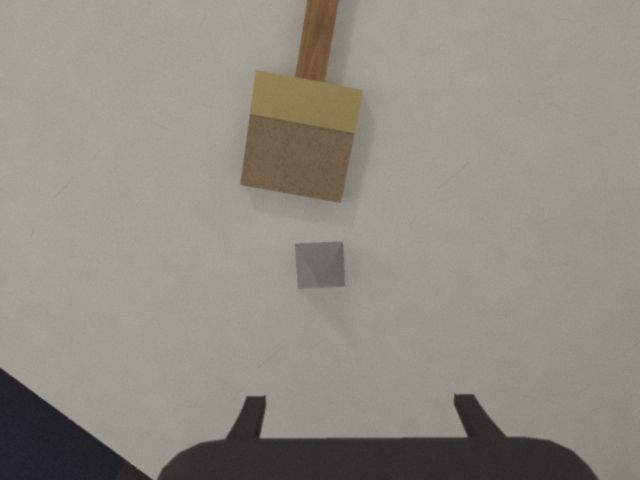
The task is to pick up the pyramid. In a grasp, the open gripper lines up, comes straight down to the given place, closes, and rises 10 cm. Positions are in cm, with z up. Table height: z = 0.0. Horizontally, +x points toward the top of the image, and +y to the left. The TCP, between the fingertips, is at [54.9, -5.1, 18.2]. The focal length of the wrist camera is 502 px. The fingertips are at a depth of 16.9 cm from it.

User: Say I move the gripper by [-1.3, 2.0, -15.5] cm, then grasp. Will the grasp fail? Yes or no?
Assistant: No

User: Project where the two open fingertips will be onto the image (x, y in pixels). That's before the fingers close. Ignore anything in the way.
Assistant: [262, 280] and [360, 279]

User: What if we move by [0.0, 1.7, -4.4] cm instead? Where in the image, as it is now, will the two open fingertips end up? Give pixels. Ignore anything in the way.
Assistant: [237, 339] and [386, 338]

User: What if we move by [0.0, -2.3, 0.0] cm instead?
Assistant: [333, 400] and [522, 399]
